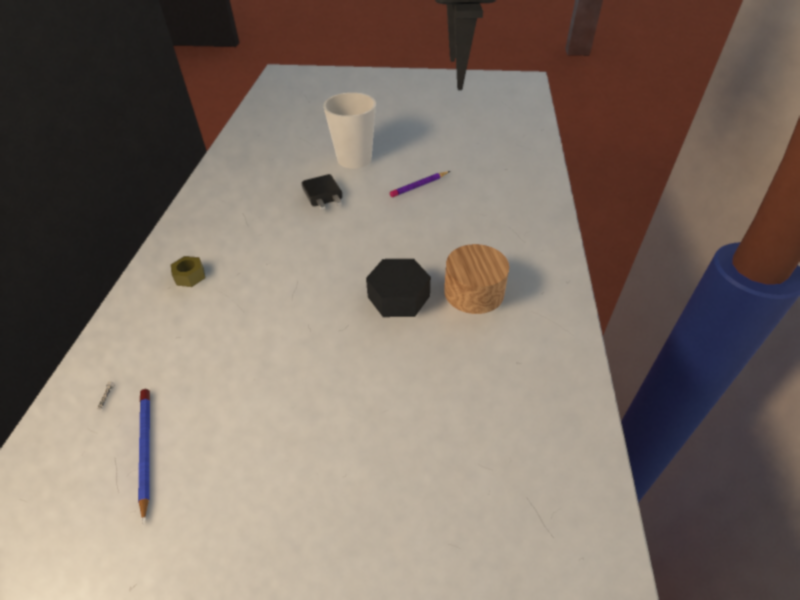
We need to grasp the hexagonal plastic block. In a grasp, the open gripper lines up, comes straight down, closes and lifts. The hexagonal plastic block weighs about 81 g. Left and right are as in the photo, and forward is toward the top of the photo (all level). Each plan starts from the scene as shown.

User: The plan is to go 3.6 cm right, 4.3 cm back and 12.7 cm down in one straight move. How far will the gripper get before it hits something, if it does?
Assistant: All the way

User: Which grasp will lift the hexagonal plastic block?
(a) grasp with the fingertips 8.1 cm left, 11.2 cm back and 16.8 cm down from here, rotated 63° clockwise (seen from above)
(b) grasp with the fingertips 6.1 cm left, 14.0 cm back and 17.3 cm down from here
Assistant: (b)
